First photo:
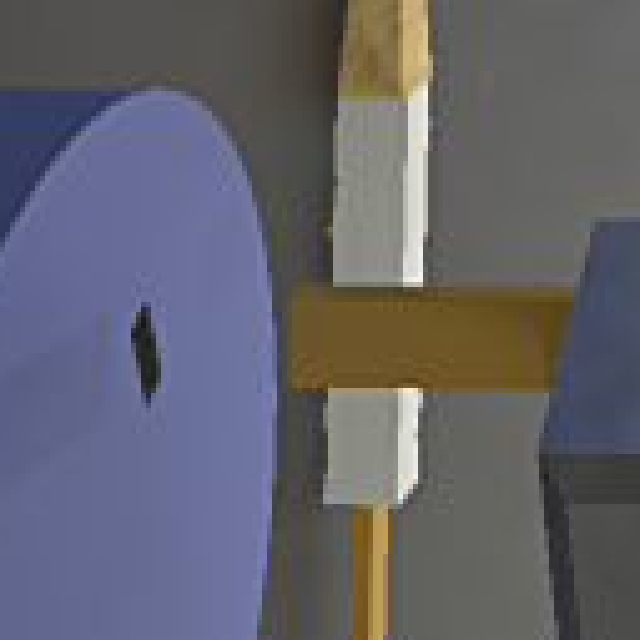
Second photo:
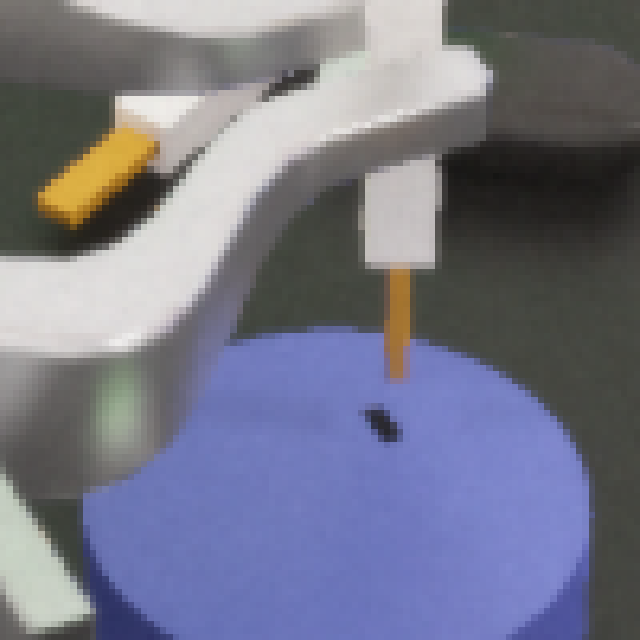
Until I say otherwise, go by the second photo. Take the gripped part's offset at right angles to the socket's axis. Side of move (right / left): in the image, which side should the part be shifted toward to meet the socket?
Left

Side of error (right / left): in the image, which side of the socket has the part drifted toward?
Right

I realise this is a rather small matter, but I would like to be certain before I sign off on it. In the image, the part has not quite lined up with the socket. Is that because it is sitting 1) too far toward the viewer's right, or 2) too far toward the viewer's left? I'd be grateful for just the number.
1

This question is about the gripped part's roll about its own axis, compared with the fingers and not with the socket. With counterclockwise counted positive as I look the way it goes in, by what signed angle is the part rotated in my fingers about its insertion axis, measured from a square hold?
-23°

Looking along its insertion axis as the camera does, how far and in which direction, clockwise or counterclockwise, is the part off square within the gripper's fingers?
It's 23° clockwise off square in the fingers.

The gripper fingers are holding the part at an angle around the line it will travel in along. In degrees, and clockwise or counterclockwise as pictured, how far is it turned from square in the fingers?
23 degrees, clockwise

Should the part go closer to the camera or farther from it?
Closer

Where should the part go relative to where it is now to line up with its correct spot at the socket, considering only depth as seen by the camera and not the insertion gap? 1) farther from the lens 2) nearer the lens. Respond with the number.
2

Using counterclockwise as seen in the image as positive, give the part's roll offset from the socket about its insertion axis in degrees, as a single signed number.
-23
